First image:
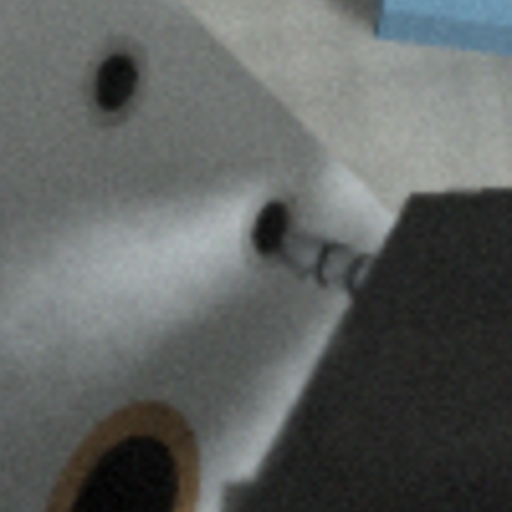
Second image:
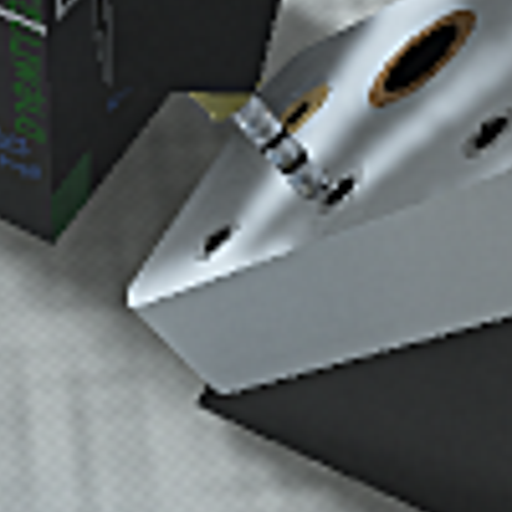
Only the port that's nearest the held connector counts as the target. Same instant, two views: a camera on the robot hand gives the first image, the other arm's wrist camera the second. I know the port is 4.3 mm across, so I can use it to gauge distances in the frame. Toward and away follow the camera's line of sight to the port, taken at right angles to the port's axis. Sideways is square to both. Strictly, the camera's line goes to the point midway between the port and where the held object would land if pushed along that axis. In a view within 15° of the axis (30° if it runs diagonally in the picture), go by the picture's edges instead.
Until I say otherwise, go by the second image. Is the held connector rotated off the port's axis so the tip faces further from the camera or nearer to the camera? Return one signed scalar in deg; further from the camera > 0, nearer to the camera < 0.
0

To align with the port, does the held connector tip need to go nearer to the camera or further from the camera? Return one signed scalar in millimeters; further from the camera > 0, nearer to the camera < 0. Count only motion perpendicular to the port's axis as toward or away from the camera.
-2

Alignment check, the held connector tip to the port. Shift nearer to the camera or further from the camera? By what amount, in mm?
Nearer, 2 mm

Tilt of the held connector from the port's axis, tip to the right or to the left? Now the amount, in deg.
Left, 2 degrees

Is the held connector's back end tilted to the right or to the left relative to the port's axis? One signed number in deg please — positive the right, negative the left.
2

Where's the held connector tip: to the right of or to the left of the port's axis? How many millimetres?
Left, 2 mm

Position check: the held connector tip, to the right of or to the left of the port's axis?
Left
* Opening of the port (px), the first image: (270, 227)
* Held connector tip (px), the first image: (294, 249)
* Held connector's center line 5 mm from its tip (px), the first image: (337, 267)
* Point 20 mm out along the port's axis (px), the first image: (460, 298)
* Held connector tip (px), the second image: (319, 191)
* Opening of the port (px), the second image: (340, 191)
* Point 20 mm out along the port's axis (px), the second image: (216, 61)
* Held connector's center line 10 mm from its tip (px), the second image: (261, 125)
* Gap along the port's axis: 1 mm
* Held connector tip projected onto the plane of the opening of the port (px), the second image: (324, 197)
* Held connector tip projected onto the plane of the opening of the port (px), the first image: (287, 246)

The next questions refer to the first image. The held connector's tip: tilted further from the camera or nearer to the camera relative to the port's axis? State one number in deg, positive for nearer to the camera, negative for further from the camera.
-2
